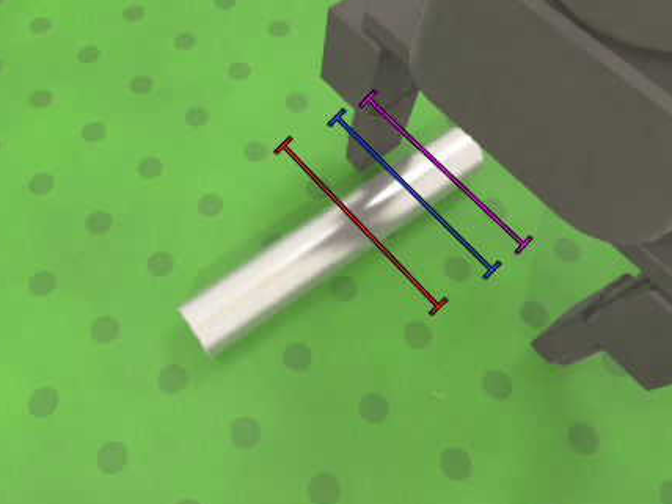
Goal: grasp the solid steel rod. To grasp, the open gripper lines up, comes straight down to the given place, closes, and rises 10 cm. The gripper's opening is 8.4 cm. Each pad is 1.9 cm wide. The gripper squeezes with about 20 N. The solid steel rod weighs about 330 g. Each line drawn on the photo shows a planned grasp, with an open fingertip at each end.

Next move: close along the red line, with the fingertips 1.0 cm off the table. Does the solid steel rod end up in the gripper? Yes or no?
Yes
